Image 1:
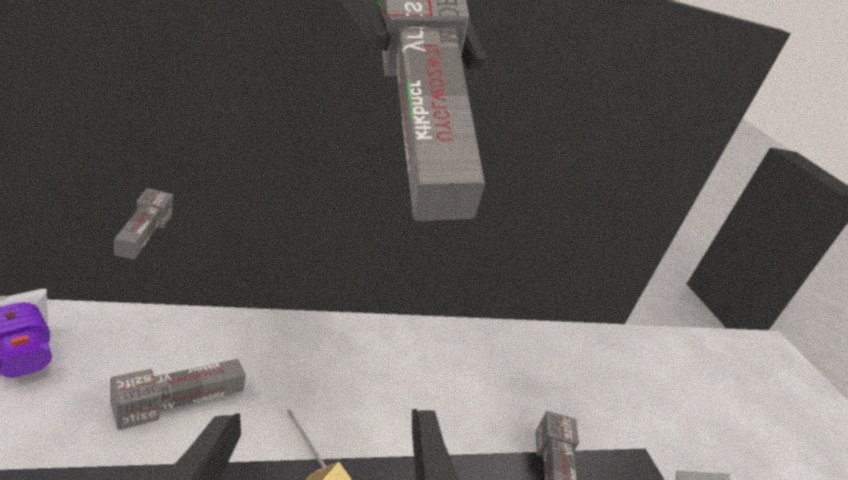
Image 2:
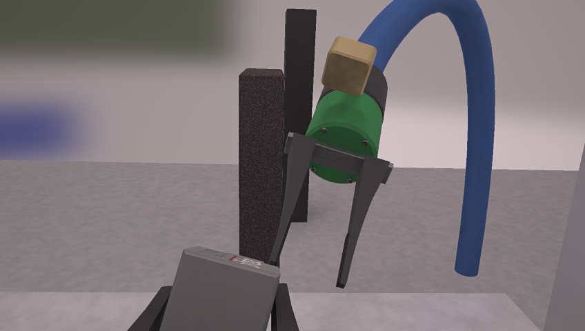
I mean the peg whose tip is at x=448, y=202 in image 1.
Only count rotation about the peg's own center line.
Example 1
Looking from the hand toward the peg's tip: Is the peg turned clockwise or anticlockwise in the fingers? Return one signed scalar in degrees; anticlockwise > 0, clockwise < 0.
-15.7
